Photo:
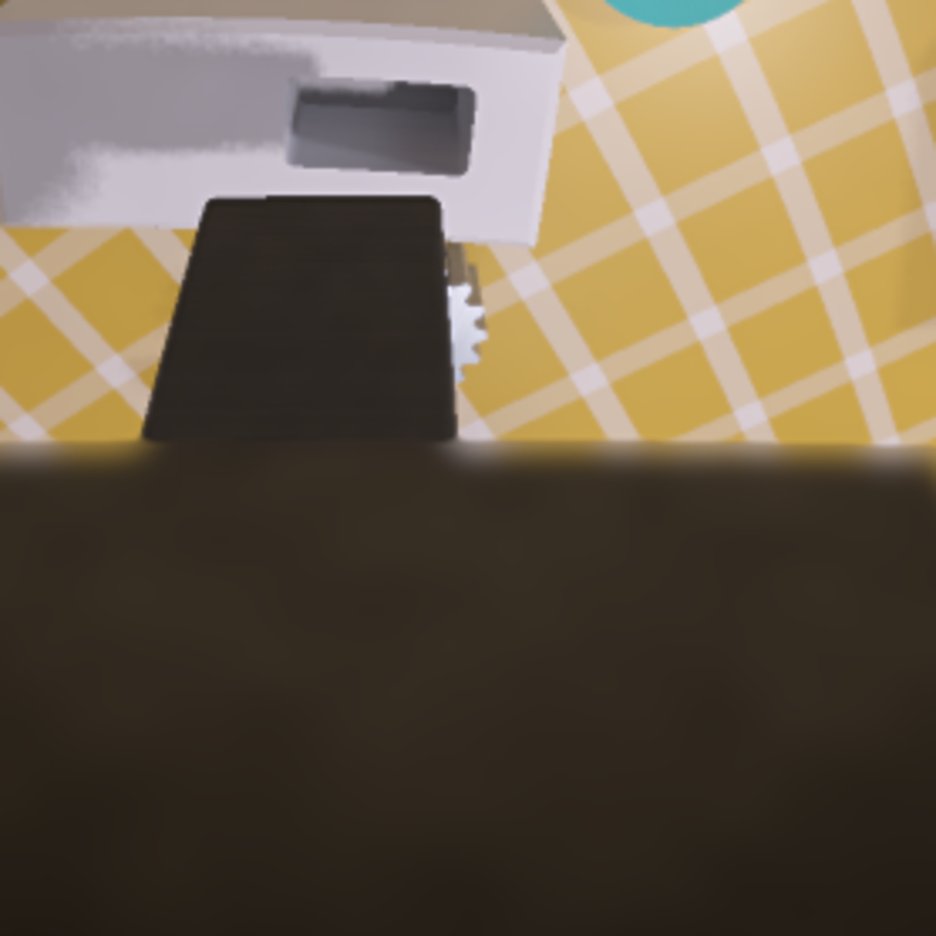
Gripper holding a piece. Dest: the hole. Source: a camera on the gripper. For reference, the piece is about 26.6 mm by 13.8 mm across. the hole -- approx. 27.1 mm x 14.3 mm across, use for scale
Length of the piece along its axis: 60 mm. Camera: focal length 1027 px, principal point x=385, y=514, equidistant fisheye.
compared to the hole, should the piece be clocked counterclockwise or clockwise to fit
clockwise
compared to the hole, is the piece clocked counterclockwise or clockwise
counterclockwise
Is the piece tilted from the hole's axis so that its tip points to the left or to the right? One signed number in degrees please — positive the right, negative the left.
0.0
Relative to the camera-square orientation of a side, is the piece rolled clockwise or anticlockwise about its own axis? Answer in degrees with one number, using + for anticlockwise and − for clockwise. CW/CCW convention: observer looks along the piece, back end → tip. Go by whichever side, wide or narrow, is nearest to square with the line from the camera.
+6.9
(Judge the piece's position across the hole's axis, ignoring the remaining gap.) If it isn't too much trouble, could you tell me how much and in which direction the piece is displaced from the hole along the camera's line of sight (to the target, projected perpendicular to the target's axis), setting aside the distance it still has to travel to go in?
2.1 mm away from the camera
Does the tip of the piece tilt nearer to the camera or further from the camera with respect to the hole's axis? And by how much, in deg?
nearer, 5.1°
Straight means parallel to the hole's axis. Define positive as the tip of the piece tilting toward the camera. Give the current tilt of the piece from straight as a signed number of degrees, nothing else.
5.1
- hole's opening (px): x=378, y=126
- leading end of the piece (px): x=323, y=247
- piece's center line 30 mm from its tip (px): x=306, y=421
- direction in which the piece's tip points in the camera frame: [0.01, -0.73, 0.68]
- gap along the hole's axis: 0.0359 m
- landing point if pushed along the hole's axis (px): x=336, y=137
